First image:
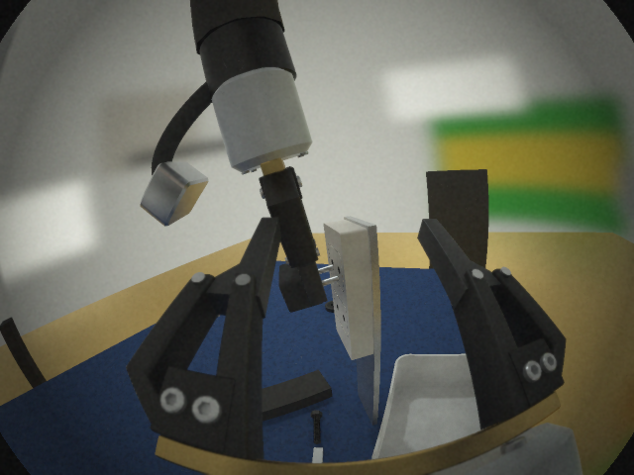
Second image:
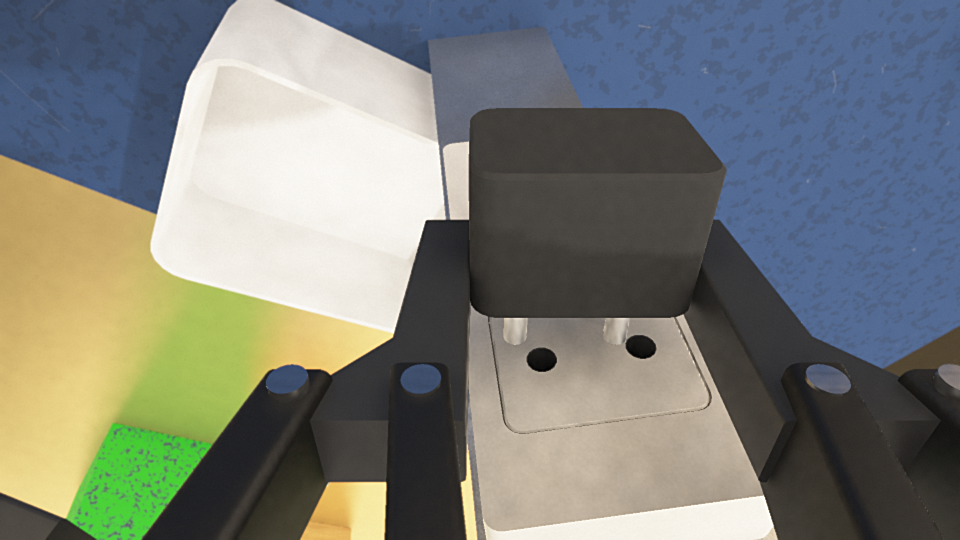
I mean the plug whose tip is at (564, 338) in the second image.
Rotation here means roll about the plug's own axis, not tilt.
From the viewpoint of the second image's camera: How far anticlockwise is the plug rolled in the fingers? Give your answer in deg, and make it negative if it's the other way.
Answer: 0
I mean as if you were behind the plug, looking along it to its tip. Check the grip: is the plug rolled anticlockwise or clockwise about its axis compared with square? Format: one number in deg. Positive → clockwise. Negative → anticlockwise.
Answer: 0
